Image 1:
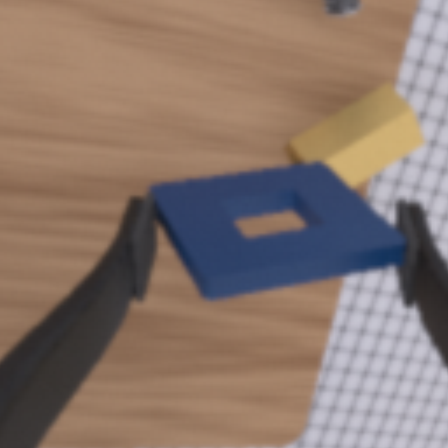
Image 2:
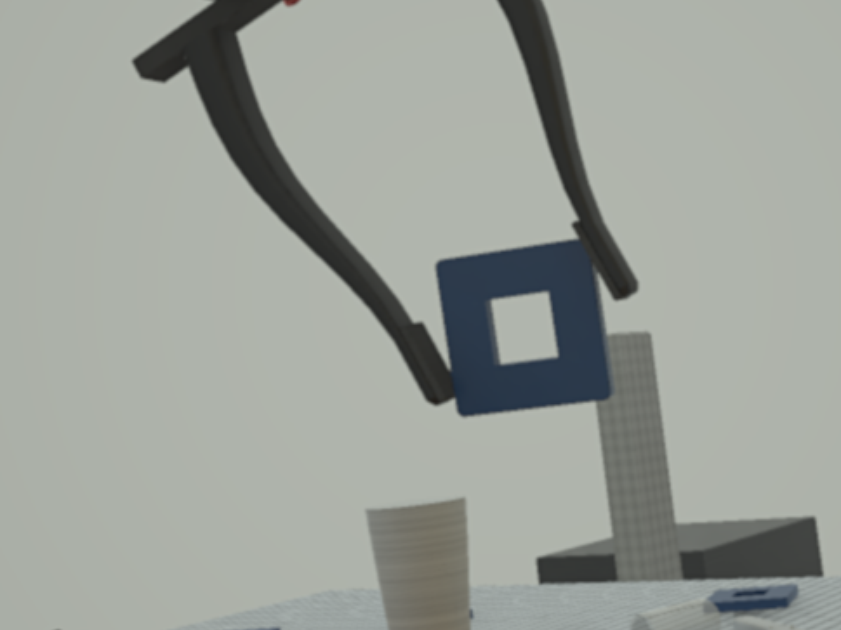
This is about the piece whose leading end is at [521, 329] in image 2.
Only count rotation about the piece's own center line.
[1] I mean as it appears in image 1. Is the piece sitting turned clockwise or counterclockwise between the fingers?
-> counterclockwise
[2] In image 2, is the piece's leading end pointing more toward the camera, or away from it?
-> toward
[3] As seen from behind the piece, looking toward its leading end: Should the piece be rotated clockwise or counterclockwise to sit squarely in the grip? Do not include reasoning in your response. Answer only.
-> clockwise
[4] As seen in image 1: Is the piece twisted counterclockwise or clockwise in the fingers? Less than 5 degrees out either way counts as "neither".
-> counterclockwise
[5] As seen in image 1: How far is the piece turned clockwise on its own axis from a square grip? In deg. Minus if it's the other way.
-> -22
